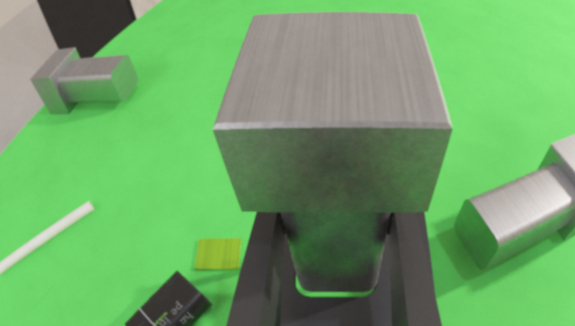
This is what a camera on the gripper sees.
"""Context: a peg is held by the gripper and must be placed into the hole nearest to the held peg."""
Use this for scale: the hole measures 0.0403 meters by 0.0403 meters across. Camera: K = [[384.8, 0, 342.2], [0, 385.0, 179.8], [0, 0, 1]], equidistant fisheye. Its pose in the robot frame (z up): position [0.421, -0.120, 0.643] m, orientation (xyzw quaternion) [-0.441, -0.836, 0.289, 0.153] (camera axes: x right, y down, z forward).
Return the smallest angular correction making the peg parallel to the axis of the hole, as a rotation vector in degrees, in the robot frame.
[0, 0, 0]
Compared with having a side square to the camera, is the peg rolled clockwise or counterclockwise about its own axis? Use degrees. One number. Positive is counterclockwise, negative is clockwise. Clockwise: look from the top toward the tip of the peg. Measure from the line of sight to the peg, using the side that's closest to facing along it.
-2
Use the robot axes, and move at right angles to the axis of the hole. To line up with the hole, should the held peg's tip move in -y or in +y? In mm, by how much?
-y, 1 mm
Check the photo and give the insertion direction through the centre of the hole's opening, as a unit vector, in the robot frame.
[0.00, 0.00, -1.00]
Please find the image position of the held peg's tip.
(337, 256)
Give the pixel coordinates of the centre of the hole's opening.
(335, 259)
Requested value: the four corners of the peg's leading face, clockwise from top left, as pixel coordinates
(301, 223), (374, 223), (378, 291), (297, 291)
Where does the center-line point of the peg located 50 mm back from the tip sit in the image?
(336, 199)
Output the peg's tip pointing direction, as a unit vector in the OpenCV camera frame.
[0.00, 0.62, 0.79]
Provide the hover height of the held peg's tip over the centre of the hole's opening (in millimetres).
4 mm
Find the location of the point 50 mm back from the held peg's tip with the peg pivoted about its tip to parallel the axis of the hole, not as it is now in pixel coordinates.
(336, 199)
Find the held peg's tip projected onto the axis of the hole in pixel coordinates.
(335, 256)
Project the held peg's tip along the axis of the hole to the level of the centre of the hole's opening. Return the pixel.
(337, 259)
